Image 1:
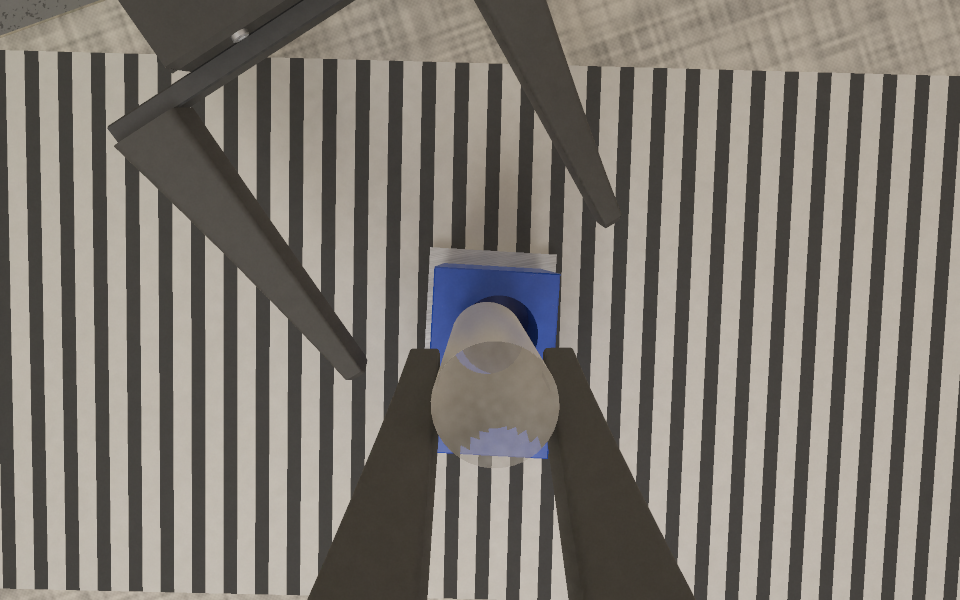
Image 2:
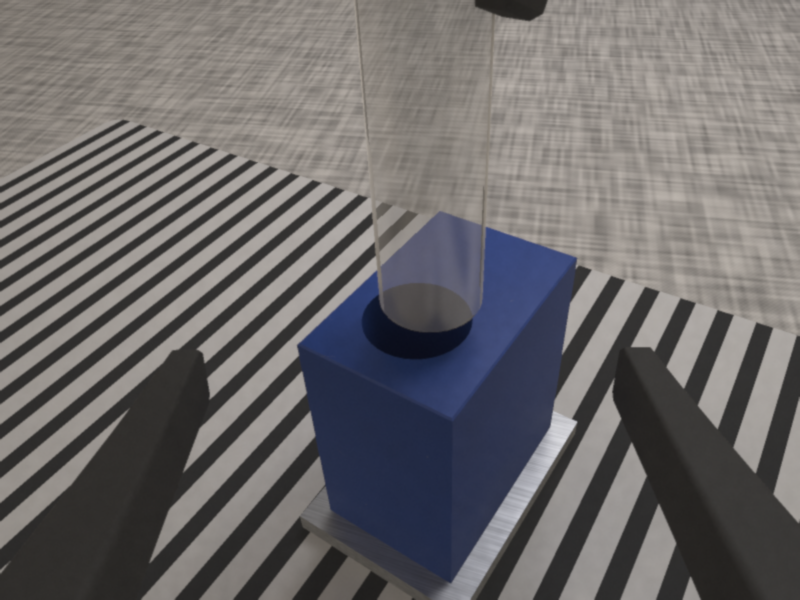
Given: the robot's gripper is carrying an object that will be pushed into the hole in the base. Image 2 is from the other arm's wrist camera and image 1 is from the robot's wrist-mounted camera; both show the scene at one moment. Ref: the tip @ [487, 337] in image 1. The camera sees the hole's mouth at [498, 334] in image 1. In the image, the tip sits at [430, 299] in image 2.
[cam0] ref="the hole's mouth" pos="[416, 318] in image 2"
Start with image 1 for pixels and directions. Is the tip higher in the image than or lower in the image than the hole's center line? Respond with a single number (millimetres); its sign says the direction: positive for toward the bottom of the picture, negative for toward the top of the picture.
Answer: 0.0
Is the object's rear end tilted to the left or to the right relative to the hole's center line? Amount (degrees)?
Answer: 0 deg
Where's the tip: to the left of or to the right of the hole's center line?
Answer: Left
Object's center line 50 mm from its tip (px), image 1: [490, 363]
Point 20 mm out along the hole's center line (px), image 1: [500, 342]
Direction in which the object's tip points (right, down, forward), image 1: [0.00, -0.07, 1.00]
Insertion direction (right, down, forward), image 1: [0.00, -0.07, 1.00]
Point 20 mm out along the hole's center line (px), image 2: [414, 249]
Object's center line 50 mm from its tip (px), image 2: [426, 82]
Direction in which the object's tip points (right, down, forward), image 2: [0.04, 0.74, 0.67]
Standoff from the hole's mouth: 7.6 mm
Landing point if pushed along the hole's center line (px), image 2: [431, 324]
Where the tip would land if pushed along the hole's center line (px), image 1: [486, 334]
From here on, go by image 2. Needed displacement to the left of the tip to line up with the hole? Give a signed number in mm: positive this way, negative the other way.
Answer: 3.3
